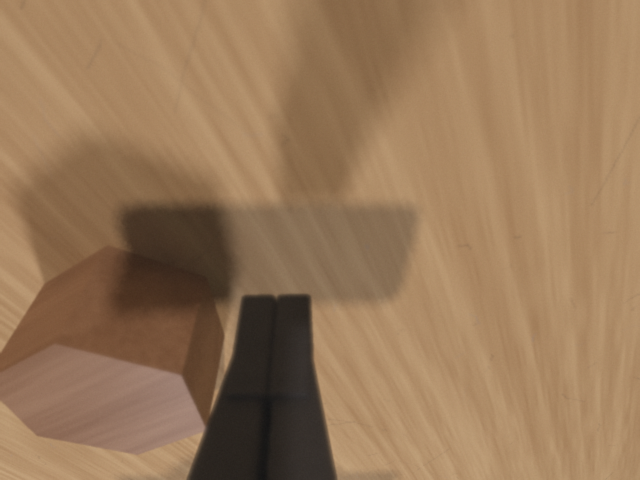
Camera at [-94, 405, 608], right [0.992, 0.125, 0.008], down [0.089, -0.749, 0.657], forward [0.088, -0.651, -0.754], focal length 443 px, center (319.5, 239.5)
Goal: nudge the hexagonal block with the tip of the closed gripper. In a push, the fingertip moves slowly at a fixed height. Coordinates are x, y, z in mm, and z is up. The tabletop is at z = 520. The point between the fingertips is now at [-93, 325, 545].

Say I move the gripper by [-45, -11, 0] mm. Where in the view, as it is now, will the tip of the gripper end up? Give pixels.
[84, 337]

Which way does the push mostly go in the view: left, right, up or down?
left

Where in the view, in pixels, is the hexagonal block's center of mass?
[123, 354]

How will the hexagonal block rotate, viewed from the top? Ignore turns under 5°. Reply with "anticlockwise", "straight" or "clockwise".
anticlockwise
